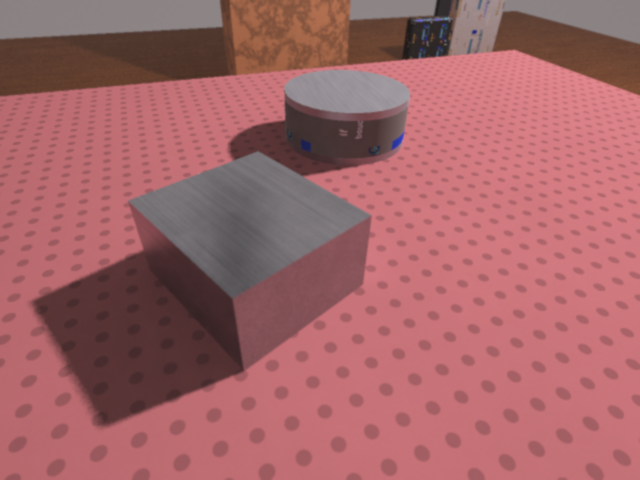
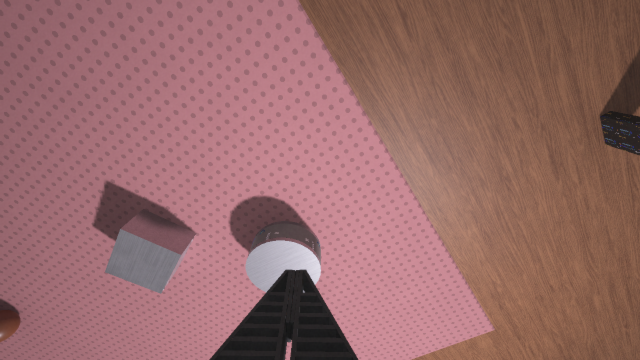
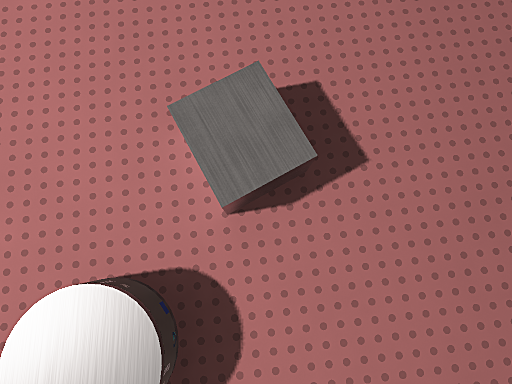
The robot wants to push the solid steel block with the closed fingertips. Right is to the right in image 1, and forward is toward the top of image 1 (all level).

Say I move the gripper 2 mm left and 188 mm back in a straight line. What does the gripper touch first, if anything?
Nothing
